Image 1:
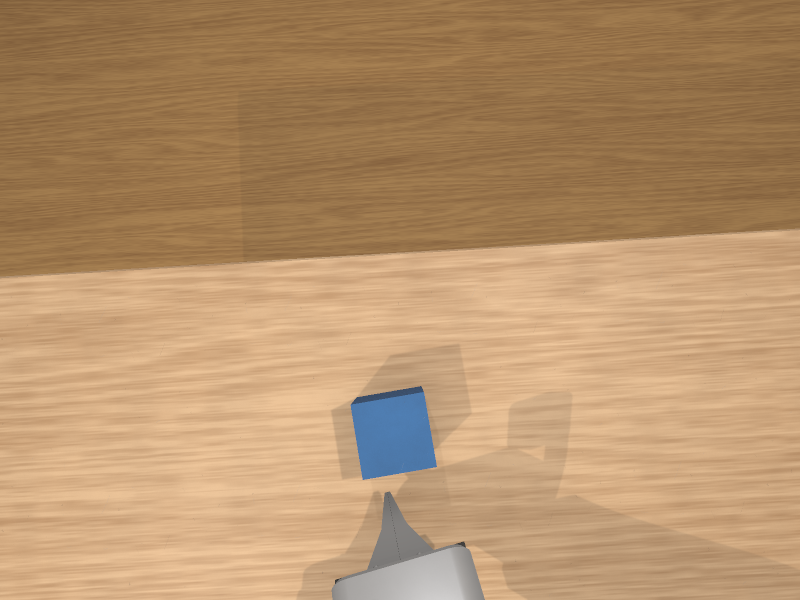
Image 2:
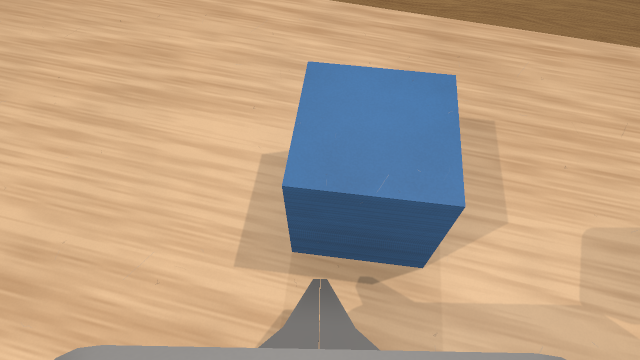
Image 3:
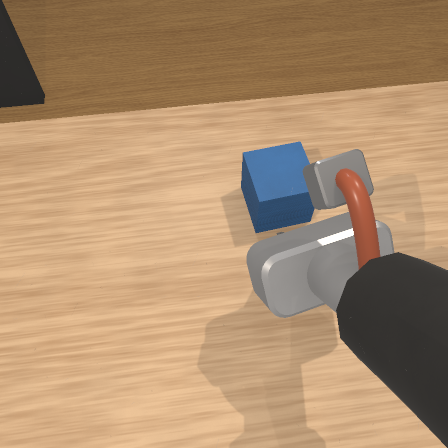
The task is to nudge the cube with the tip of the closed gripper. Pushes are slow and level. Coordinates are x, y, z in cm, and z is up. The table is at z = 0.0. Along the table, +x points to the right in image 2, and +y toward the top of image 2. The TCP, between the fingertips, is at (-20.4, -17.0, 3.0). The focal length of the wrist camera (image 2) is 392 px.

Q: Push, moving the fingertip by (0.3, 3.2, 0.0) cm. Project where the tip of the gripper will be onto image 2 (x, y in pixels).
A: (327, 208)

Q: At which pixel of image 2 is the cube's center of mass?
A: (368, 169)

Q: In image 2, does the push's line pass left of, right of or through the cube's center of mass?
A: Left of it

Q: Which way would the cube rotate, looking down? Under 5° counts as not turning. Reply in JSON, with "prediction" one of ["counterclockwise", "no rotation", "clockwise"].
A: {"prediction": "clockwise"}
